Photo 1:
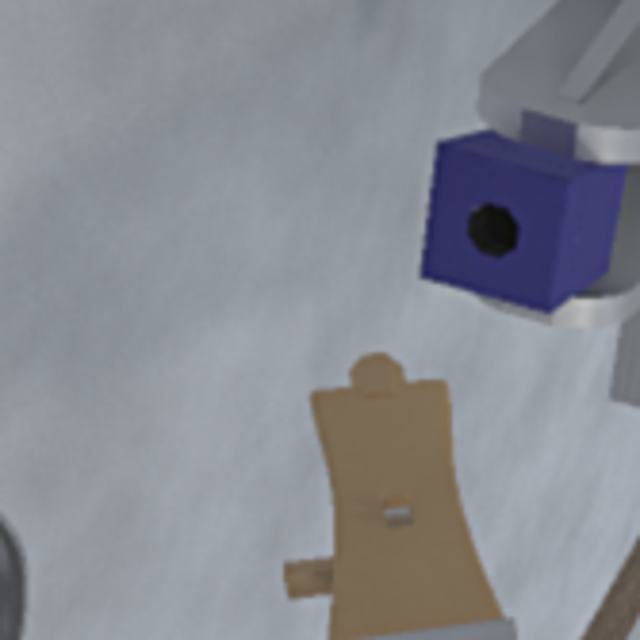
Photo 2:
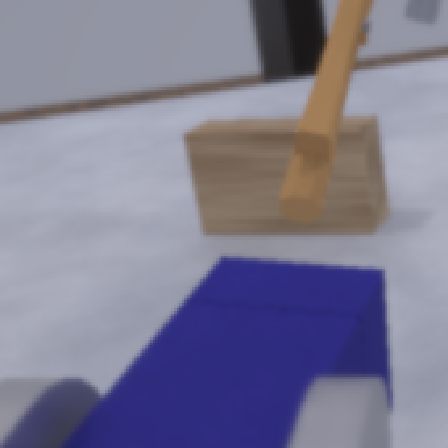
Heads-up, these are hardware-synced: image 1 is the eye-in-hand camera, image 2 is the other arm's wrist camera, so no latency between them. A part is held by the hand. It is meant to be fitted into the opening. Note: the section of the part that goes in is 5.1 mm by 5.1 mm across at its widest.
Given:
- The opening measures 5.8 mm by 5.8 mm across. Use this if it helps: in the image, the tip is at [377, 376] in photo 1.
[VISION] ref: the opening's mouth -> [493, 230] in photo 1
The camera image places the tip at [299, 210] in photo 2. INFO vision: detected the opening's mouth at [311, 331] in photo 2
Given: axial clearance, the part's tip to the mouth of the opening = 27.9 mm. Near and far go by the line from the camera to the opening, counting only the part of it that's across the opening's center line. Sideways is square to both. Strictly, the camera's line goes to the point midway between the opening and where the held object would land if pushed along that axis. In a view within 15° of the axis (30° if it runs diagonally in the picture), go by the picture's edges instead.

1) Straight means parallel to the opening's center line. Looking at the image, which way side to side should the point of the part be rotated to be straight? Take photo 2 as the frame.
Left

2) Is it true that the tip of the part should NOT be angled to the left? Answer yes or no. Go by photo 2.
no

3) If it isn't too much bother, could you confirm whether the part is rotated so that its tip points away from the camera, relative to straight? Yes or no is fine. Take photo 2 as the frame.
Yes

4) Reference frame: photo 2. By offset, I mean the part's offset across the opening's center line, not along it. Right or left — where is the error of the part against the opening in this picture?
Left

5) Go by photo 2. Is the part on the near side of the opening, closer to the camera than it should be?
No
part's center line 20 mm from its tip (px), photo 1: [391, 463]
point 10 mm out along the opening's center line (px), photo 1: [465, 243]
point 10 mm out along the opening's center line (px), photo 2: [342, 278]
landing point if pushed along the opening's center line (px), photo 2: [202, 335]
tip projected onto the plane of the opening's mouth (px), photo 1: [465, 322]
